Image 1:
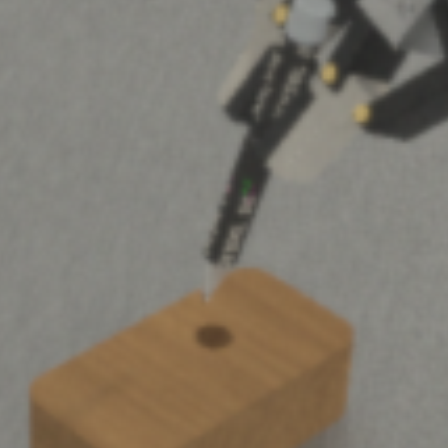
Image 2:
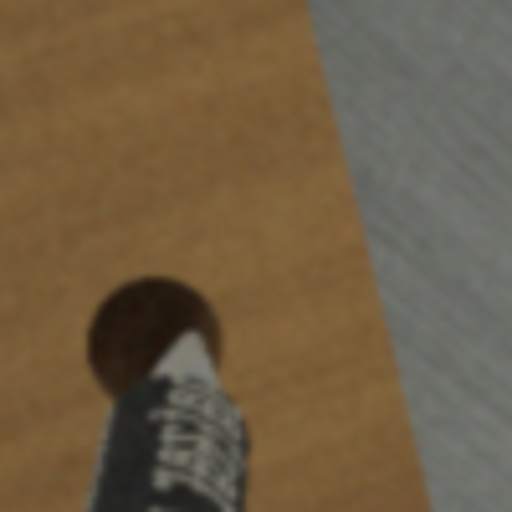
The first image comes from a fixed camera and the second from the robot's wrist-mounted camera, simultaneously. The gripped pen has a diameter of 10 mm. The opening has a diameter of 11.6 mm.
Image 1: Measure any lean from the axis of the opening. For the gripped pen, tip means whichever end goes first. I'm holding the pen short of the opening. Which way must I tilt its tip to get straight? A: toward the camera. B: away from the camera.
A
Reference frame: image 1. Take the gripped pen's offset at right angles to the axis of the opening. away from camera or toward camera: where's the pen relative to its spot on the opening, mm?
toward camera, 1.1 mm
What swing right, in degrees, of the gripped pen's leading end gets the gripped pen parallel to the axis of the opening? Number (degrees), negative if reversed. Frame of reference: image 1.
12
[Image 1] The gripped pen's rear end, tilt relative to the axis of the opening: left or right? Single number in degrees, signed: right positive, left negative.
12
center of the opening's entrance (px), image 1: [213, 336]
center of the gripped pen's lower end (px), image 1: [202, 303]
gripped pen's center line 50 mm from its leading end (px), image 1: [249, 176]
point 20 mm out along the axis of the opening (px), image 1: [217, 281]
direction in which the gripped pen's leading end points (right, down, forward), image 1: [-0.27, 0.66, 0.70]
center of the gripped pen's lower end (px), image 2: [192, 337]
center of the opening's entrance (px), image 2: [155, 346]
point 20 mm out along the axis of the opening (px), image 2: [197, 413]
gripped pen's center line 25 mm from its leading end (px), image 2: [171, 475]
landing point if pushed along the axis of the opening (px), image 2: [165, 299]
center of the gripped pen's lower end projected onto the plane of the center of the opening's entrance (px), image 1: [200, 338]
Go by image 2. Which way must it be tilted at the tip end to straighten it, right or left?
left
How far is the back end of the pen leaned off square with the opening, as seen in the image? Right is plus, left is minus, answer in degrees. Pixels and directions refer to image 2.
-13°
